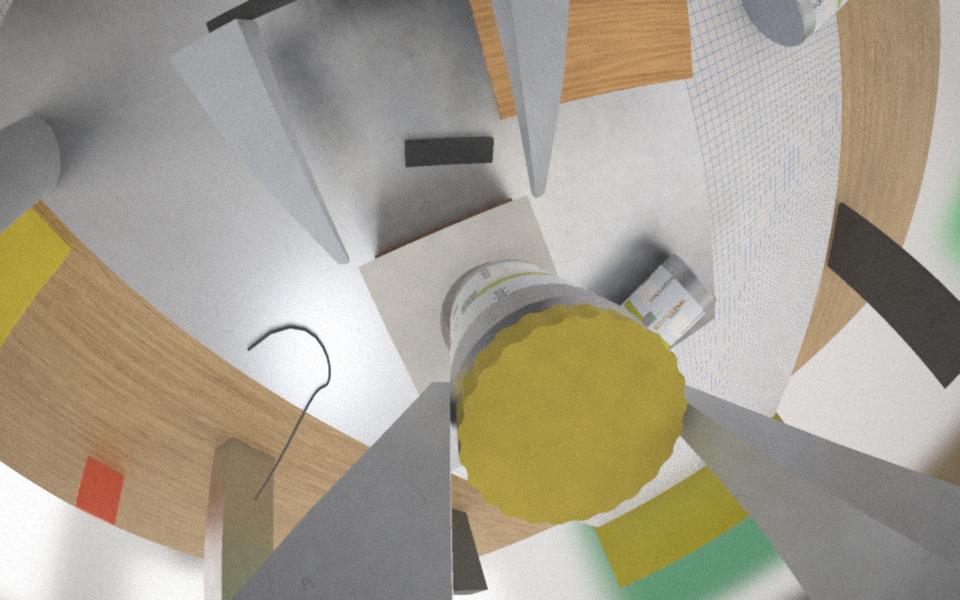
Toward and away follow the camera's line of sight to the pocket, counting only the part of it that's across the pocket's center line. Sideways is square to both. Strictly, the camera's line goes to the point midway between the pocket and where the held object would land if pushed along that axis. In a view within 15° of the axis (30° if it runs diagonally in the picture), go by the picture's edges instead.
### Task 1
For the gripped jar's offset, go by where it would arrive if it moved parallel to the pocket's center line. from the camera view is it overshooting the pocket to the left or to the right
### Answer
to the right

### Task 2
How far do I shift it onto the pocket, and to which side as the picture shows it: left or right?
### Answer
5.0 mm to the left

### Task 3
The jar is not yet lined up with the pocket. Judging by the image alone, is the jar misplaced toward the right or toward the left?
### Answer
Toward the right

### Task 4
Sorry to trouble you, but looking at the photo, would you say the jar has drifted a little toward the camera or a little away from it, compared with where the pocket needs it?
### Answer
toward

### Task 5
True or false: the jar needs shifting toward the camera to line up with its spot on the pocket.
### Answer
False
